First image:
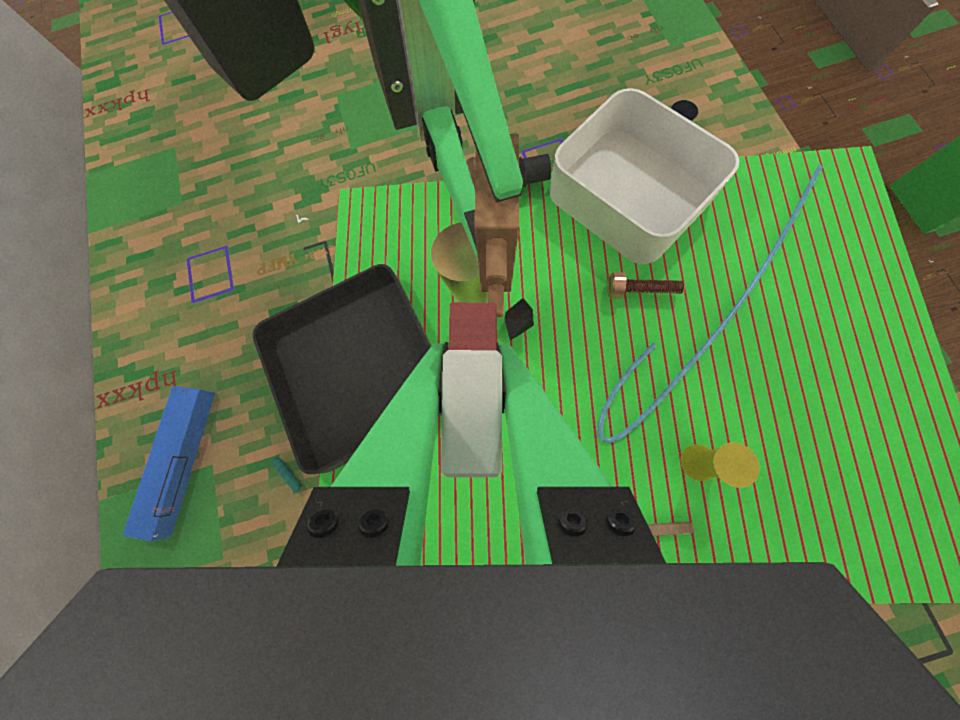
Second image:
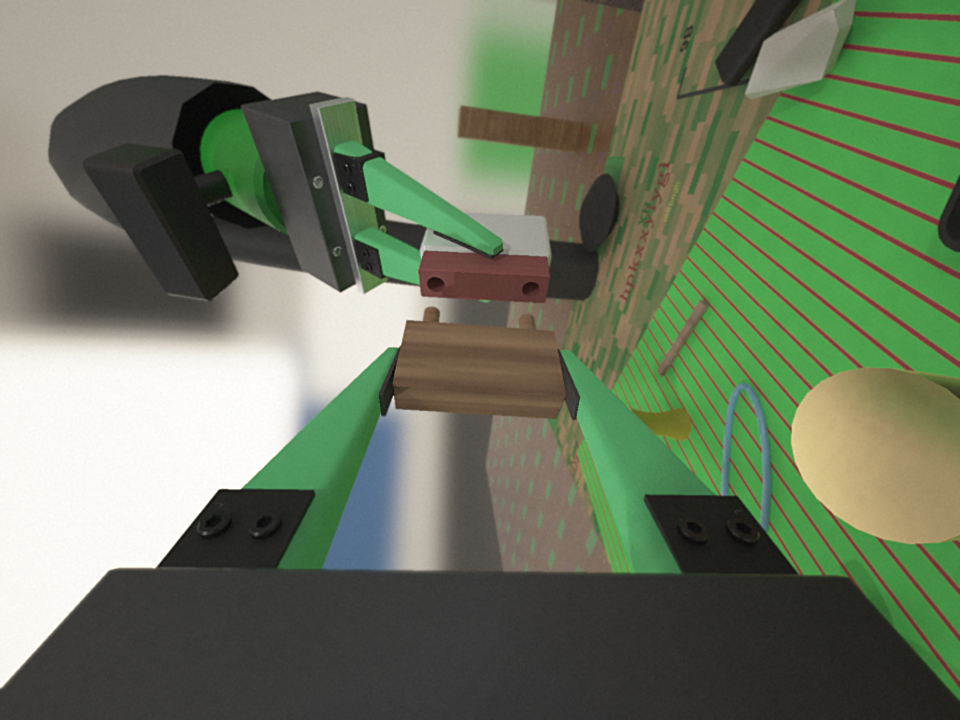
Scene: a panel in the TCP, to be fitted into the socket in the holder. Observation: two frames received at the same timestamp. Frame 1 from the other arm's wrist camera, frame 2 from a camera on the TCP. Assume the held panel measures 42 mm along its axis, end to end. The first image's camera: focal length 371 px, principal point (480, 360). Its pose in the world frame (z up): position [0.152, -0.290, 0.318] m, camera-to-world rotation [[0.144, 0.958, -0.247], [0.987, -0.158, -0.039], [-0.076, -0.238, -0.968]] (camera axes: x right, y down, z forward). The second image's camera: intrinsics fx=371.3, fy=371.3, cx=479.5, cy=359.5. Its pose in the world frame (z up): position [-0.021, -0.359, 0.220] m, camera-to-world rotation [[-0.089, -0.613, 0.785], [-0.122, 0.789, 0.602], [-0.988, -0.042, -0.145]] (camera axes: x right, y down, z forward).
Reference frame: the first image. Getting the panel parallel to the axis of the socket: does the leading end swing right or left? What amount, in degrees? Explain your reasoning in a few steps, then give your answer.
Leading end at (496, 300)
30 mm back along its center line: (496, 219)
If it were straight, that would be at (496, 217)
The difference has a component of 0.5 px right
At about 2.84 px/mm, that's 0.5 / 2.84 = 0.2 mm
Its tail end leans asin(0.2 / 30) = 0° that way
Final answer: 0 degrees

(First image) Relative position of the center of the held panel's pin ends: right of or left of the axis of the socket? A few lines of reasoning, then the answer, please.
Leading end at (496, 300), socket at (471, 321)
Gap along the axis ≈ 7.1 mm
Pushed straight in, it lands at (496, 321)
Its miss has a component of 24.3 px right
Scale that way ≈ 2.95 px/mm
Offset = 24.3 / 2.95 = 8.2 mm
Final answer: right

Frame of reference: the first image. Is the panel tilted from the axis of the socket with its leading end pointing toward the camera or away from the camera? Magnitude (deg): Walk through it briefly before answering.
Leading end at (496, 300)
30 mm back along its center line: (496, 219)
If it were straight, that would be at (496, 217)
The difference has a component of 2.2 px away from the camera
At about 1.4 px/mm, that's 2.2 / 1.4 = 1.6 mm
Its tail end leans asin(1.6 / 30) = 3° that way, so its leading end points toward the camera
Final answer: toward, 3 degrees

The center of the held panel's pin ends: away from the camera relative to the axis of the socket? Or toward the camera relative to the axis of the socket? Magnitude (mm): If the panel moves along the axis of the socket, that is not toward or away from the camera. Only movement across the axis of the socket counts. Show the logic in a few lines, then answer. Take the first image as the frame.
The first image: leading end at (496, 300), socket at (471, 321)
The second image: leading end at (479, 315), socket at (483, 287)
Let g be the gap along the axis, d the offset away from the first image's camera, and s the offset to the right in the first image
s ≈ 8.2 mm
In the first image it looks 7.1 mm out along the axis: 0.98 g - 0.22 d + 0.01 s = 7.1
In the second image it looks -0.5 mm across the axis (right is positive): 1.0 d = -0.5
Solving: g = 7.0 mm, d = -0.5 mm
Final answer: toward, 0.5 mm

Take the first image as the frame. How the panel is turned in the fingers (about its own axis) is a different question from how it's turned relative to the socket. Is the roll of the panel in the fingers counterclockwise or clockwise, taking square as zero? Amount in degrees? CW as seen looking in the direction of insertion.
clockwise, 4 degrees

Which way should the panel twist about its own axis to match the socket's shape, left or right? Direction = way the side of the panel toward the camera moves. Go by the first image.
right
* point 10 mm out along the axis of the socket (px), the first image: (472, 292)
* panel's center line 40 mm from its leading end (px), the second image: (478, 398)
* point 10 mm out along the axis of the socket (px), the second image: (481, 303)
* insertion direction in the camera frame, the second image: [0.06, -0.72, 0.69]
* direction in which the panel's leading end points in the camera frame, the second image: [0.00, -0.73, 0.69]
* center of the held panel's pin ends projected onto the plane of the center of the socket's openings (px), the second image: (480, 304)
